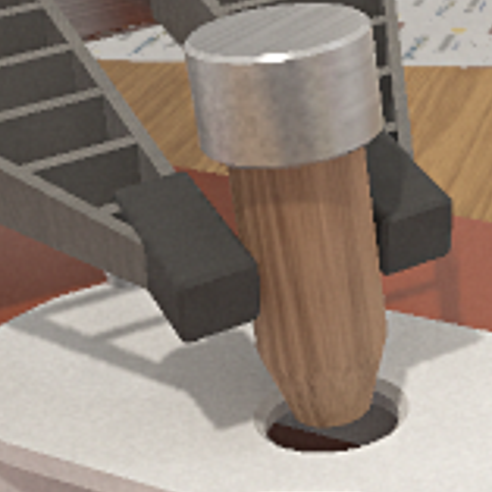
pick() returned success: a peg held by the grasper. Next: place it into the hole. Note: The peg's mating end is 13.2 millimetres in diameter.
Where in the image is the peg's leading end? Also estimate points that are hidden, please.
[332, 407]

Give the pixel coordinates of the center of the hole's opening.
[331, 411]

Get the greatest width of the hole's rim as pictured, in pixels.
136

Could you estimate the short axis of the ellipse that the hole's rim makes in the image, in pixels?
68

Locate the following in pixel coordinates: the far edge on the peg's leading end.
[330, 388]

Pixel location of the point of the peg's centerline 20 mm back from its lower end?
[306, 228]

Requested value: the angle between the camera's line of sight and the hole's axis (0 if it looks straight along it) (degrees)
60

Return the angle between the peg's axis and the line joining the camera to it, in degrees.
61

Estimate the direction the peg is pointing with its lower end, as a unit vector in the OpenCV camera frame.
[0.09, 0.93, 0.36]

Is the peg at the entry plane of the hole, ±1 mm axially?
yes

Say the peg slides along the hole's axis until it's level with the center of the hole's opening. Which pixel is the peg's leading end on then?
[332, 410]

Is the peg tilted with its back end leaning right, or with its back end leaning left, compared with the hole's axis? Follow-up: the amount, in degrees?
3° left
